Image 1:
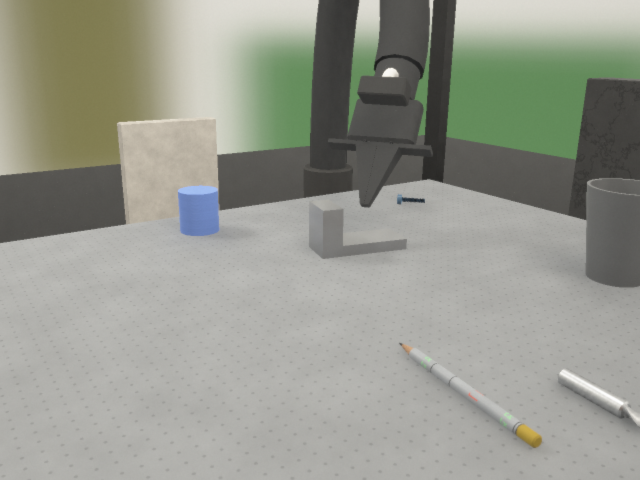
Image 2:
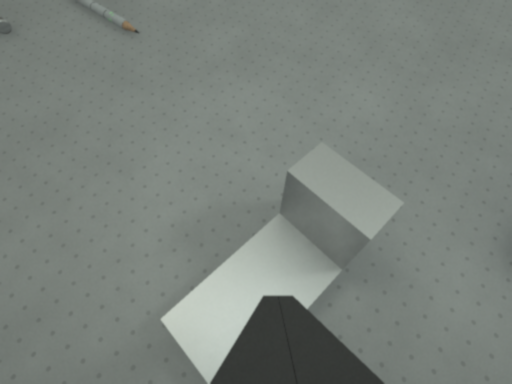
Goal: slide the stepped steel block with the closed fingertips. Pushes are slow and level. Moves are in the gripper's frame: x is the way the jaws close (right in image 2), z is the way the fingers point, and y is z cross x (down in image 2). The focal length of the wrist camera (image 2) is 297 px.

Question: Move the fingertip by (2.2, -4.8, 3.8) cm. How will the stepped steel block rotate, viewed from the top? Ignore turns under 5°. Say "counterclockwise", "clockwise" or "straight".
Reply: straight

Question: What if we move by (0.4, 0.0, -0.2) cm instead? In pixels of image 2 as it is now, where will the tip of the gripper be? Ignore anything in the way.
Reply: (289, 307)

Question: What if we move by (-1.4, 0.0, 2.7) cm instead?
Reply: (243, 275)

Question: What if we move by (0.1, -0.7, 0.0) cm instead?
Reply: (280, 288)

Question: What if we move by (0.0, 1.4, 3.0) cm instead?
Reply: (272, 300)
